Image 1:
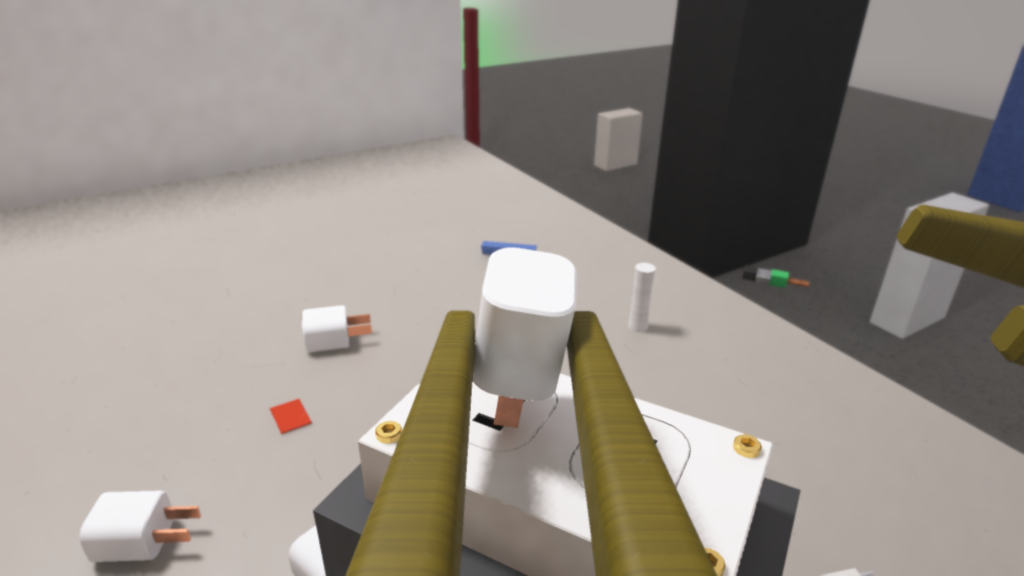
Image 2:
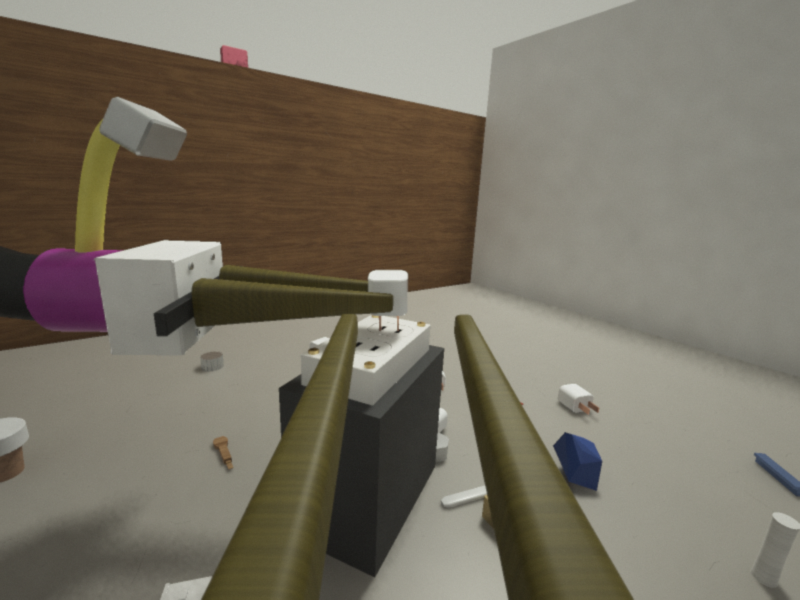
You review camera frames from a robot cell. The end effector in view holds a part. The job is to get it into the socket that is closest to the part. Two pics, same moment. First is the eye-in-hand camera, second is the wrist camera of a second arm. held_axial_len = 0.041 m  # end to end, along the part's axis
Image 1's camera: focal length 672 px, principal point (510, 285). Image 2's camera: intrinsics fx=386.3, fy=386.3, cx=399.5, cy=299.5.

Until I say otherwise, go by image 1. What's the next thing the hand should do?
Swing the part's upper end 7° to the left and 3° further from the camera, pivoting on its tip. Roll it 23° clockwise, as seen from its upper end. Shift the part 2 mm to the left and 1 mm further from the camera. Then push it straight in.
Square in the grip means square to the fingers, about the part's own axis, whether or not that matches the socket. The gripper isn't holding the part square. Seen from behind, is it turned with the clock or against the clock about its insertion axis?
It's turned with the clock.
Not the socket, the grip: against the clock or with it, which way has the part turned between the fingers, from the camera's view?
with
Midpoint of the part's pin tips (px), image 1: (508, 408)
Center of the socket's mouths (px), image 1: (501, 407)
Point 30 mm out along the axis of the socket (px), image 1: (501, 312)
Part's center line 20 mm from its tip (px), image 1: (518, 349)
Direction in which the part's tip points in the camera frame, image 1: [-0.13, 0.83, 0.54]
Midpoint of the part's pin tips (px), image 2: (389, 329)
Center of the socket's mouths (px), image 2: (390, 329)
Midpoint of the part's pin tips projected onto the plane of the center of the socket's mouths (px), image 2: (389, 330)
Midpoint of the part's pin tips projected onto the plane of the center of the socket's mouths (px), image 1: (508, 410)
